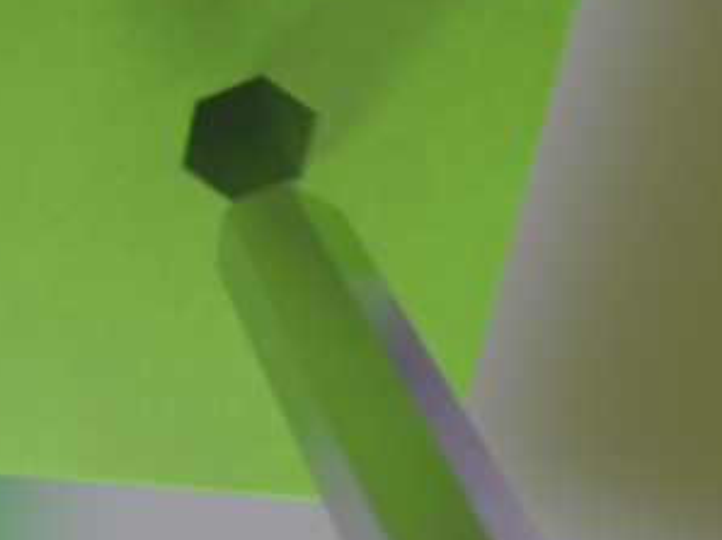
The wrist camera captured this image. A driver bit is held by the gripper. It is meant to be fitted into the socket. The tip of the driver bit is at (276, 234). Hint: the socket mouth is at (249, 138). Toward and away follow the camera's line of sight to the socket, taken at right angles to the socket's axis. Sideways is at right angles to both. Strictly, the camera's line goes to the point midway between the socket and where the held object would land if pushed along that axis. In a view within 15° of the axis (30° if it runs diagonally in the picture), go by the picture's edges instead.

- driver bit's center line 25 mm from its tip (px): (420, 506)
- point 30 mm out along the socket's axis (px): (437, 394)
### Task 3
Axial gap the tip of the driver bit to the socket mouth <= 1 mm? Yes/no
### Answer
no
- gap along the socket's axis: 7.7 mm
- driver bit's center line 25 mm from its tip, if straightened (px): (443, 477)
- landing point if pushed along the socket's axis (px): (238, 179)
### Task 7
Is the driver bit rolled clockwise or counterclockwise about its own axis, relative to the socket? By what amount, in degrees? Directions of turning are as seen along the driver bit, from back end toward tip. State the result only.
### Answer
counterclockwise, 6°
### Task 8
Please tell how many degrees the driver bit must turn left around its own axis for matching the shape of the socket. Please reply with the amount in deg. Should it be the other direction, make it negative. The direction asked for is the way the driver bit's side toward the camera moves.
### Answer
-6
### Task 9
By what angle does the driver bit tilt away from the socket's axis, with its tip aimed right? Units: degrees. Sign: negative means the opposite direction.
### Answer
4
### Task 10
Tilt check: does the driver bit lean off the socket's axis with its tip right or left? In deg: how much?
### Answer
right, 4°
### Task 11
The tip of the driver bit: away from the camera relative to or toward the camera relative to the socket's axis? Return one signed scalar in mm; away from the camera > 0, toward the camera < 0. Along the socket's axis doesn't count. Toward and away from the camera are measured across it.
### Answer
2.2
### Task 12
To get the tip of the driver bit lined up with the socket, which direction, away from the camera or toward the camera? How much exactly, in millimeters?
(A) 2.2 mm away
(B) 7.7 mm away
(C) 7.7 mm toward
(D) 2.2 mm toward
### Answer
D
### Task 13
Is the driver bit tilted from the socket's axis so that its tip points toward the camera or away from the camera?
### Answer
toward
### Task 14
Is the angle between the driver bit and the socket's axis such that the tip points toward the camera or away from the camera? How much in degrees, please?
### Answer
toward, 2°
